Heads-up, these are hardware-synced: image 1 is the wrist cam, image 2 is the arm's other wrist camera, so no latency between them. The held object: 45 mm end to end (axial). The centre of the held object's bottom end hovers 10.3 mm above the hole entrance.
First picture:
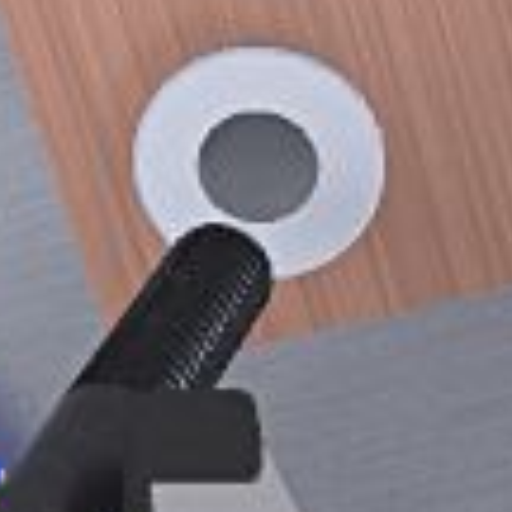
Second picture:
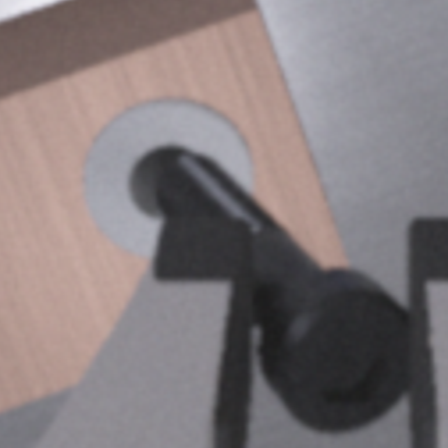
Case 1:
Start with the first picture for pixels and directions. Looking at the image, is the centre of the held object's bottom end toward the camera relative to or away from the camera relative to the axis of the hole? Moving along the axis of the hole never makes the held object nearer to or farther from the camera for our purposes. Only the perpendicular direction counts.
away
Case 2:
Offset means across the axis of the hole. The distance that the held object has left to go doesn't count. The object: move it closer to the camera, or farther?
Closer
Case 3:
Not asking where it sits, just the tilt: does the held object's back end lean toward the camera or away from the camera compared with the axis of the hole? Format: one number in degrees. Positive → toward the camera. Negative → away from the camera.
-5
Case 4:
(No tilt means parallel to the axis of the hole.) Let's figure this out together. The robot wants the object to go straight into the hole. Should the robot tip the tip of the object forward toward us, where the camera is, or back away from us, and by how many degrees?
Back away from us, 5 degrees.
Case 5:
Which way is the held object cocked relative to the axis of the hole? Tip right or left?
right
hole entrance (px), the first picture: (257, 167)
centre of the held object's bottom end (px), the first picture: (223, 270)
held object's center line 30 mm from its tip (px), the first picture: (71, 492)
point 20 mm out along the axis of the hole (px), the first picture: (240, 284)
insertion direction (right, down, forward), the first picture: [0.14, -0.31, 0.94]
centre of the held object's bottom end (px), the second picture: (190, 188)
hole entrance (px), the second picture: (169, 183)
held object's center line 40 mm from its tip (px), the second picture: (331, 342)
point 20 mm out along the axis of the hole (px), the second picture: (178, 263)
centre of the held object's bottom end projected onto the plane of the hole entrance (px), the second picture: (185, 151)
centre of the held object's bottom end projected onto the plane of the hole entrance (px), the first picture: (232, 211)
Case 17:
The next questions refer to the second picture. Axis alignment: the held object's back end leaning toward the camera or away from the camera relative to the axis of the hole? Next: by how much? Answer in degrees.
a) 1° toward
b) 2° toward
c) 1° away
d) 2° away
b
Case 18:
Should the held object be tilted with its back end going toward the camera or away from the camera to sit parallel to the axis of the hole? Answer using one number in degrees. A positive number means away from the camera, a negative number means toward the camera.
2
